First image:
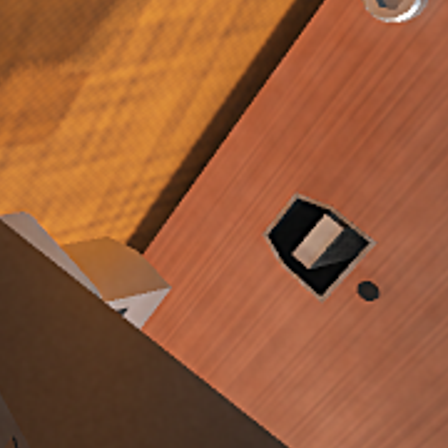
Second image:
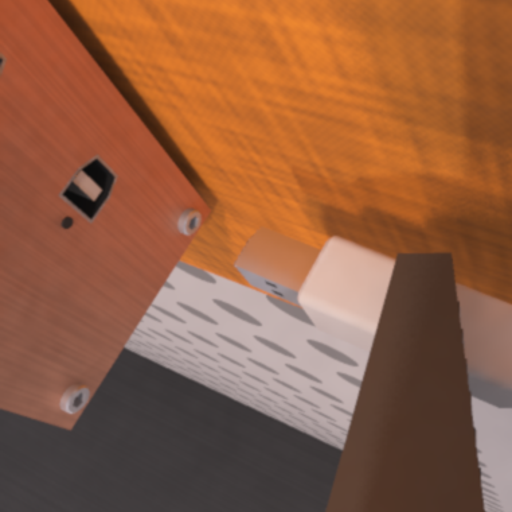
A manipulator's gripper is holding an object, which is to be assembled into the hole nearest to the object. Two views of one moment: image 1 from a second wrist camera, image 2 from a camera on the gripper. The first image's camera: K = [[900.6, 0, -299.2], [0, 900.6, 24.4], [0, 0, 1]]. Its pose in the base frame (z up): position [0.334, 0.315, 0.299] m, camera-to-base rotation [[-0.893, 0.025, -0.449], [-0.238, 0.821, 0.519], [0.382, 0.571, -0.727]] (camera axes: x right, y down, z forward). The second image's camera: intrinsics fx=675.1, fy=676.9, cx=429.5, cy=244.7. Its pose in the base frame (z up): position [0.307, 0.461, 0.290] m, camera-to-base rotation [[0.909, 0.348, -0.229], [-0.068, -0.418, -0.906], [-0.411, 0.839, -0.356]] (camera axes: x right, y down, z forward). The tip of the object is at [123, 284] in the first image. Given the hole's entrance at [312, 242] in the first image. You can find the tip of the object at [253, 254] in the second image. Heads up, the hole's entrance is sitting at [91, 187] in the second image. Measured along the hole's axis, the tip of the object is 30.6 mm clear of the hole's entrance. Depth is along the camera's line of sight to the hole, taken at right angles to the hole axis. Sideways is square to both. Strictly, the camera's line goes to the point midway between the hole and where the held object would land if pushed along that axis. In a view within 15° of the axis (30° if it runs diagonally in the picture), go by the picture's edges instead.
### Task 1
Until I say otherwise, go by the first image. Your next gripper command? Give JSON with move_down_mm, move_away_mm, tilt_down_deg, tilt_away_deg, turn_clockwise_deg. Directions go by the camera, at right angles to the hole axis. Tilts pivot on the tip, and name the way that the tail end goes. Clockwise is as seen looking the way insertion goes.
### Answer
{"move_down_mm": 0.1, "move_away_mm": 0.0, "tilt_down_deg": 0, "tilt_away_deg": 0, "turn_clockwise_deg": 0}
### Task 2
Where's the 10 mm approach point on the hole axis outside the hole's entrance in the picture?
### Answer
[257, 255]
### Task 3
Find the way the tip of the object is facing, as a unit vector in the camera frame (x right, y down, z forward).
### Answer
[0.89, -0.02, 0.45]
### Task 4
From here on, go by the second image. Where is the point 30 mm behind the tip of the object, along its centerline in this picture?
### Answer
[436, 329]
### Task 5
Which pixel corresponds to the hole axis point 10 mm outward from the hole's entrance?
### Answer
[142, 208]
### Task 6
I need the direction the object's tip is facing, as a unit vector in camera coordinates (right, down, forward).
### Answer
[-0.91, -0.35, 0.23]
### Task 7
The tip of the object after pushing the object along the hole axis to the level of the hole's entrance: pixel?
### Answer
[92, 187]
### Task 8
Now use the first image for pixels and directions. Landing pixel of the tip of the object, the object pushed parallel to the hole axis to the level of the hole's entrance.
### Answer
[312, 242]
